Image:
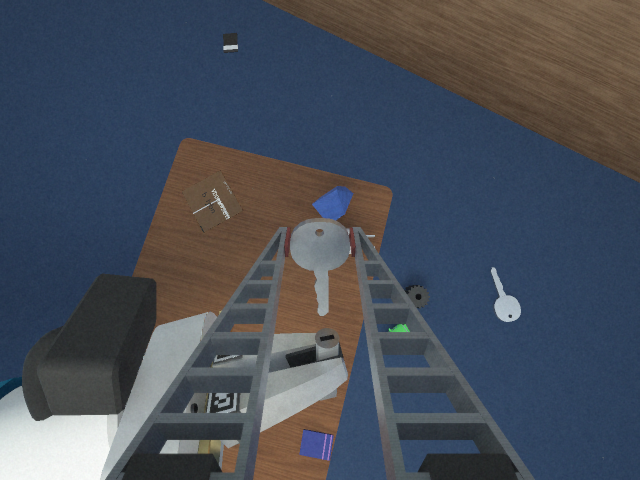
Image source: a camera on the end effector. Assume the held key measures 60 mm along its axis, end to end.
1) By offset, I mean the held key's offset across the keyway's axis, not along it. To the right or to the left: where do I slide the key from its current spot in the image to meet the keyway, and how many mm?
To the right, 2.9 mm
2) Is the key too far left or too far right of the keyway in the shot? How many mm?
Left, 2.9 mm
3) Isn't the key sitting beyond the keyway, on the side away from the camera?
Yes
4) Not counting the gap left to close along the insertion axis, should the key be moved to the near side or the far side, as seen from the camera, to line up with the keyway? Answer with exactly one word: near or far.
near
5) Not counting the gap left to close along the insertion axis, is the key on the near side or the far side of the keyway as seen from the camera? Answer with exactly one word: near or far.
far
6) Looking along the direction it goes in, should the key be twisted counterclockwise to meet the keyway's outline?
Yes.
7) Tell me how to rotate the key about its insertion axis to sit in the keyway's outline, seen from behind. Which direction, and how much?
Counterclockwise, 13.2 degrees
